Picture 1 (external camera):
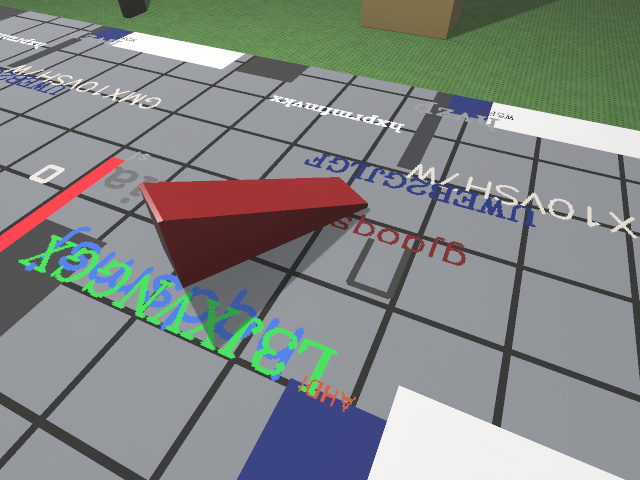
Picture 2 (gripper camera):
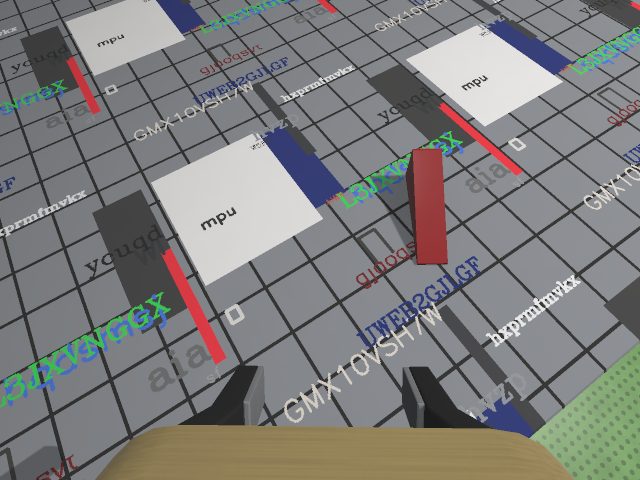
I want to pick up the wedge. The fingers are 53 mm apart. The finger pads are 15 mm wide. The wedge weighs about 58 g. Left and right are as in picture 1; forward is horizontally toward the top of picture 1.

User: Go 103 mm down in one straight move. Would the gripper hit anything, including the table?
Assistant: No.
